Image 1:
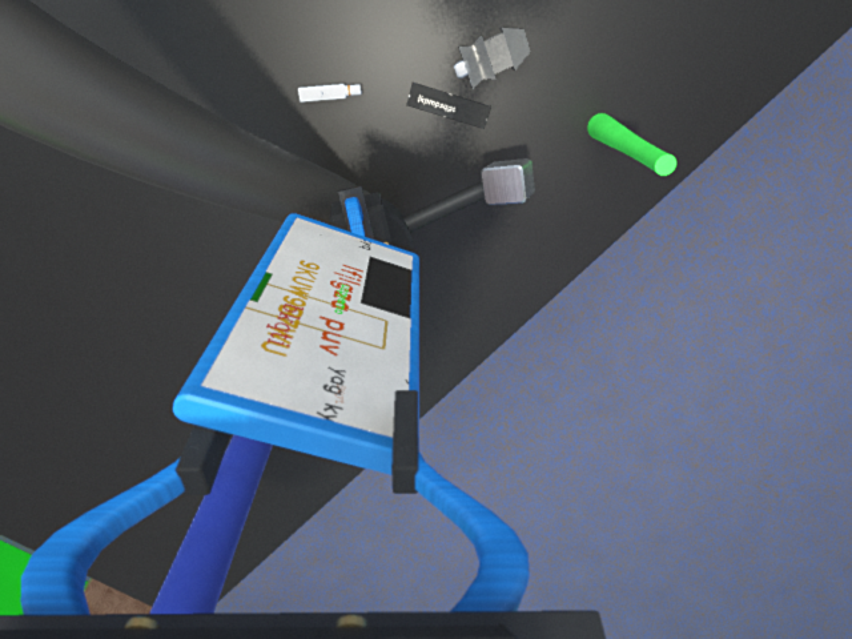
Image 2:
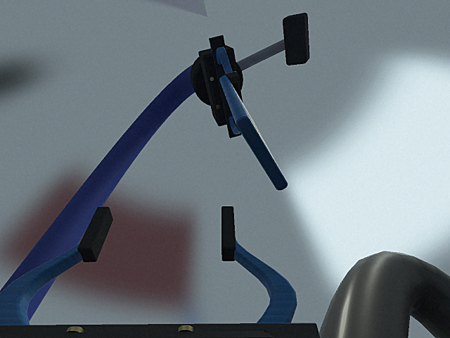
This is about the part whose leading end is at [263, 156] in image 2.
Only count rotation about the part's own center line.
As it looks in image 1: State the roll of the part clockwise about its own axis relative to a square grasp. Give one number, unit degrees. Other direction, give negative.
20

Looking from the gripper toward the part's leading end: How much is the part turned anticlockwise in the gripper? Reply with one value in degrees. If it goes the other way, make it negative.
-20
